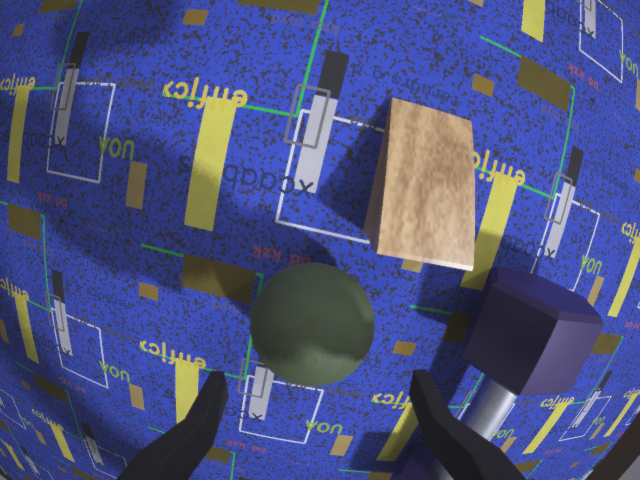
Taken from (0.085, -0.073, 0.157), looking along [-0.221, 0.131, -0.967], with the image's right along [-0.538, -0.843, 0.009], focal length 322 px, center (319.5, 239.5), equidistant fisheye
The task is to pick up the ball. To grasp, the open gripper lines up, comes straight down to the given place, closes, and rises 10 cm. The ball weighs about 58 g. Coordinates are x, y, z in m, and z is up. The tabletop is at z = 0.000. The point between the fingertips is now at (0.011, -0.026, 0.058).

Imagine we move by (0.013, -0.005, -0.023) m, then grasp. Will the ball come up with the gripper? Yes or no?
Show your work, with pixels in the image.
Open fingertips: (229, 328) and (396, 327)
Their height above the table: 0.035 m
Way in: clear.
The fingers overlap it by 0.022 m from their tips.
Width at the pads: 0.055 m
Once gripped, the pads press on it about 10° from head-on.
Weight: about 58 g
Center of mass: (312, 324), 0.001 m horizontally from the middle of where it's gripped
The pads can hold that.
Answer: Yes

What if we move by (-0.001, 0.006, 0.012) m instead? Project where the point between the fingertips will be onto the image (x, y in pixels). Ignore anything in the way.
(308, 414)

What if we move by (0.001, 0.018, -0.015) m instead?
(283, 380)

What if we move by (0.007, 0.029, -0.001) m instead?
(251, 401)

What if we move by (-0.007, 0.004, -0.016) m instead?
(320, 378)
